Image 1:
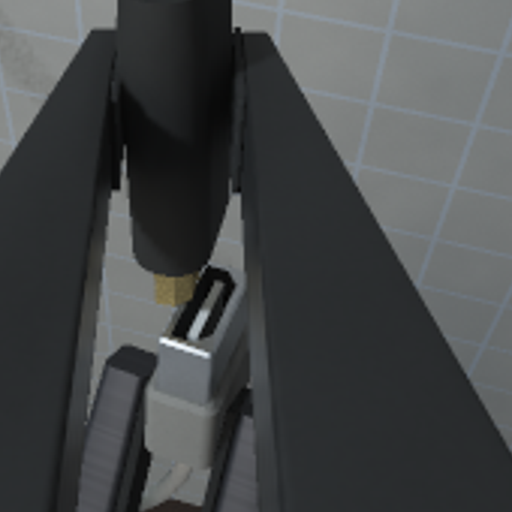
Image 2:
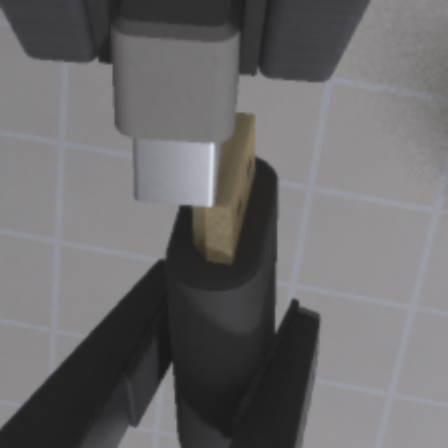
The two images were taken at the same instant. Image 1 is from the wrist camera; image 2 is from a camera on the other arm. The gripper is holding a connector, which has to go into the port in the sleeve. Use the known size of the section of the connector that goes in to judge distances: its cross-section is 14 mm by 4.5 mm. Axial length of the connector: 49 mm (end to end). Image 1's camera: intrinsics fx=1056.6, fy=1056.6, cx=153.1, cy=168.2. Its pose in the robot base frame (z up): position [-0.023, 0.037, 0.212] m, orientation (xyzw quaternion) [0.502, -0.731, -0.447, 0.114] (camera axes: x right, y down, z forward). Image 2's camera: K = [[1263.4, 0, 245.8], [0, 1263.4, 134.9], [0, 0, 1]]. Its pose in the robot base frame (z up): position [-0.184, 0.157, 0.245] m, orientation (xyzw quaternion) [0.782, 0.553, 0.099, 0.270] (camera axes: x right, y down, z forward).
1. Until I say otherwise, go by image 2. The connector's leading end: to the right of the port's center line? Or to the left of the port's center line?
Right
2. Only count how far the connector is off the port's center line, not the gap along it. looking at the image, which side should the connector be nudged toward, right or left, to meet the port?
left
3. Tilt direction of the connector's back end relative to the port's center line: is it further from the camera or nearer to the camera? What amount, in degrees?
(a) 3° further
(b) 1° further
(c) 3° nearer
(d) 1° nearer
c
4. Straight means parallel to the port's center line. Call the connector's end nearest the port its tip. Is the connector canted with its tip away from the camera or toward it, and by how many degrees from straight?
Tip away from the camera, 3°
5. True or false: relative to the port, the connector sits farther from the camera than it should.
True
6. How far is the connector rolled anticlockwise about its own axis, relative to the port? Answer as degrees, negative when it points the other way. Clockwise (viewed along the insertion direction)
7
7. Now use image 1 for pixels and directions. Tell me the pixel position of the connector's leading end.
(185, 270)
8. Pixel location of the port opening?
(207, 304)
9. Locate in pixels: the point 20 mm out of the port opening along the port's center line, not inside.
(215, 194)
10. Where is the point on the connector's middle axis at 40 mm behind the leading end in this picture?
(176, 27)
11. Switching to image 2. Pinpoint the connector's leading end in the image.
(222, 155)
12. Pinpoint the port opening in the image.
(182, 140)
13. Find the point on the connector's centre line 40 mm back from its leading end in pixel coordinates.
(227, 382)
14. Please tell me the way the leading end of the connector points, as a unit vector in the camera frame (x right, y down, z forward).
[0.00, -0.72, -0.69]
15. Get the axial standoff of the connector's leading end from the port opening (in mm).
3.5 mm
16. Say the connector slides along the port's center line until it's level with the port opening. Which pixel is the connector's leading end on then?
(223, 132)
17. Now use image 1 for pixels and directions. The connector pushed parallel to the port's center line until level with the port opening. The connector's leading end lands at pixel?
(184, 288)
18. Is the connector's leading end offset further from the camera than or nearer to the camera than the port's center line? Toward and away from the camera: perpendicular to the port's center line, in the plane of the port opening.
Further
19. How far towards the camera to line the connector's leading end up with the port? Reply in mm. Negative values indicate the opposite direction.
2.7
